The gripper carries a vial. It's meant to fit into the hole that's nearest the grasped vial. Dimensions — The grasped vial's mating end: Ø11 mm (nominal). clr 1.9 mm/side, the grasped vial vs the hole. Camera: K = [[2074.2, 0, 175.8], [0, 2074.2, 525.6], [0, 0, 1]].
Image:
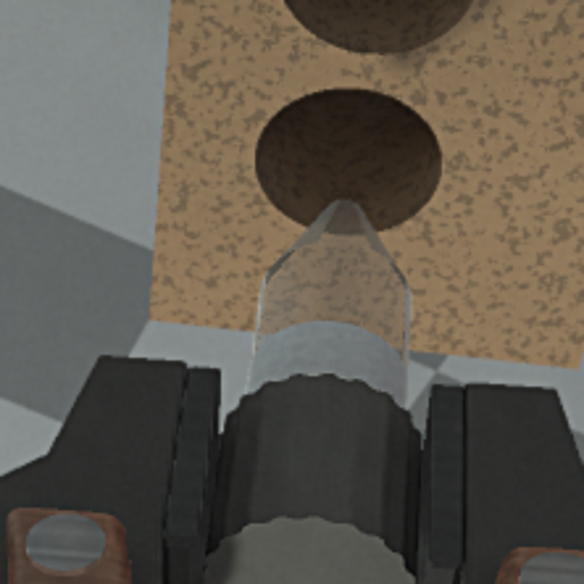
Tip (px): [344, 214]
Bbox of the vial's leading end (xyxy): [325, 199, 362, 228]
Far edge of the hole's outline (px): [342, 235]
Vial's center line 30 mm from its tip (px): [315, 504]
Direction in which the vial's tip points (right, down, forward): [0.12, -0.73, 0.67]
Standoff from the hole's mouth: 8.0 mm
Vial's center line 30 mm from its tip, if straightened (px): [321, 512]
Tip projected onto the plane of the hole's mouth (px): [349, 146]
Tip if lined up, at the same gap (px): [342, 231]
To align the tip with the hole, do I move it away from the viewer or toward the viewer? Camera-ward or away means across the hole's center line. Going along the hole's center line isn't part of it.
Away
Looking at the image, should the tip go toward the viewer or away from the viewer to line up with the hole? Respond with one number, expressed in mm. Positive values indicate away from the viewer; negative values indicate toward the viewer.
1.8
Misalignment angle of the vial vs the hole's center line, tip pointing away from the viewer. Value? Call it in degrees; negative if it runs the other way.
1
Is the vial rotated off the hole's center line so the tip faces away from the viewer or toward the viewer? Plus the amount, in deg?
Away, 1°
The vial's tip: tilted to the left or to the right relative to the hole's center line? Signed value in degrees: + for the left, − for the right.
-1
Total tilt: 2°
